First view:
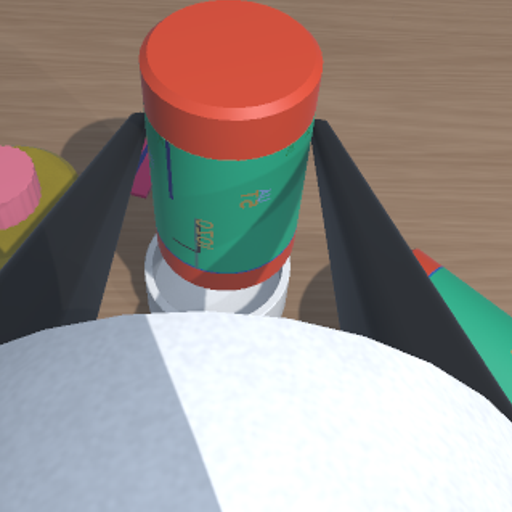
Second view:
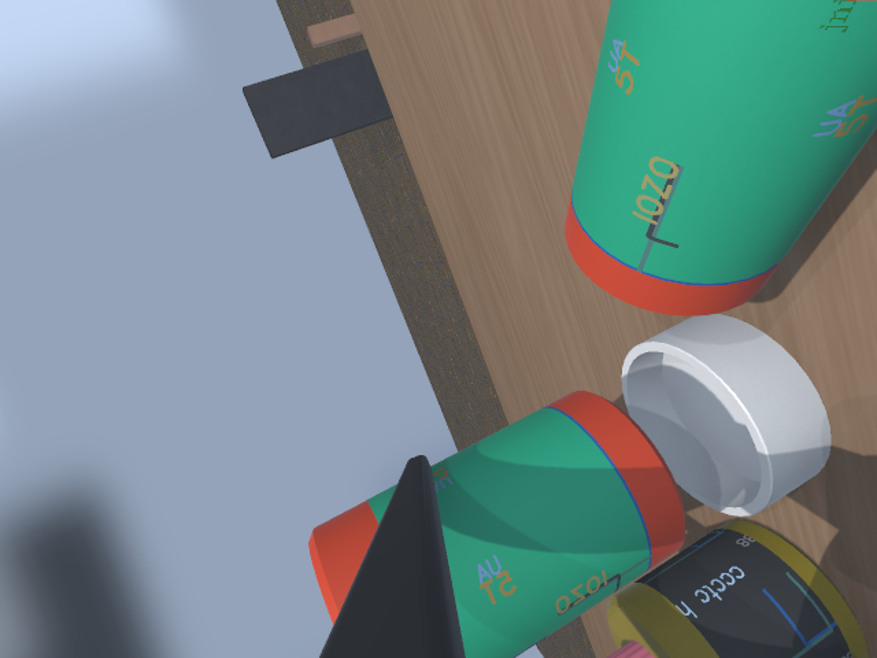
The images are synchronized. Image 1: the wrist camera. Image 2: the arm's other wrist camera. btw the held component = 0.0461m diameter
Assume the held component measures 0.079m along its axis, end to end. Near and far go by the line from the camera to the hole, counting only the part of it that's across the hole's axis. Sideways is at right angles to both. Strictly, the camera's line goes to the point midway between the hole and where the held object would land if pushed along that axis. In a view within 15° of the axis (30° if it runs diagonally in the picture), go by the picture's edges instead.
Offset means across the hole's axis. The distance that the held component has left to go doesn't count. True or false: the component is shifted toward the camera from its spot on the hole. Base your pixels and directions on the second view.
True
